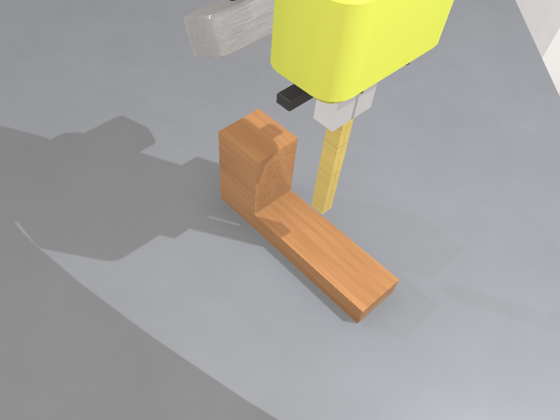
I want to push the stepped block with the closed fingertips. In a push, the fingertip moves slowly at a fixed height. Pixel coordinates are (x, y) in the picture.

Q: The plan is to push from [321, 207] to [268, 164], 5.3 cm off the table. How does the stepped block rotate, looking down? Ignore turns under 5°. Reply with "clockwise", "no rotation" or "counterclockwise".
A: no rotation

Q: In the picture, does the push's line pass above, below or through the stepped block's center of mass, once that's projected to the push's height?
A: Through it

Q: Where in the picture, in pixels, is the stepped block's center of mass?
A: [281, 201]
